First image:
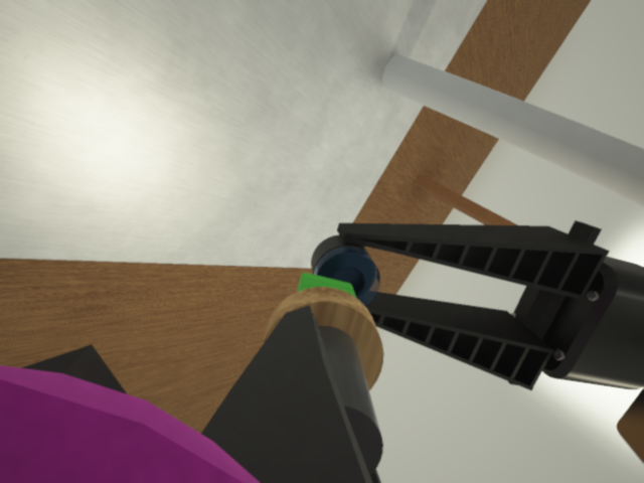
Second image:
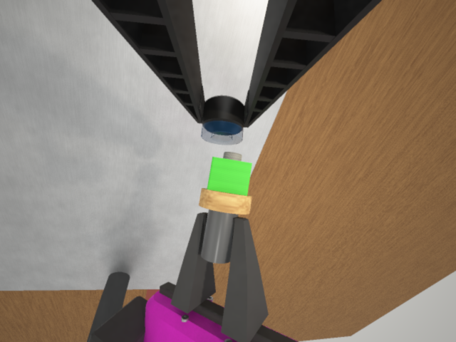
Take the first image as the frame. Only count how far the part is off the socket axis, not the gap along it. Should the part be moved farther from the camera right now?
No
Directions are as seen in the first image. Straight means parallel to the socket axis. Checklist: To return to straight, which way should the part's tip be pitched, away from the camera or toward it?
The tip should be pitched 6° toward the camera.
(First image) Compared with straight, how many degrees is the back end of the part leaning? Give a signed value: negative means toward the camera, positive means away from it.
-6°
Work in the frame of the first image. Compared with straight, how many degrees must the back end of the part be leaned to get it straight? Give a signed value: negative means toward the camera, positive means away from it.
+6°
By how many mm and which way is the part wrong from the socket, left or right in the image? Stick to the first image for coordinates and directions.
13.9 mm left
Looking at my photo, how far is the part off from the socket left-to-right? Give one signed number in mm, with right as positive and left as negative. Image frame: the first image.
-13.9 mm
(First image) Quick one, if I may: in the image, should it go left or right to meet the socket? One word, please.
right
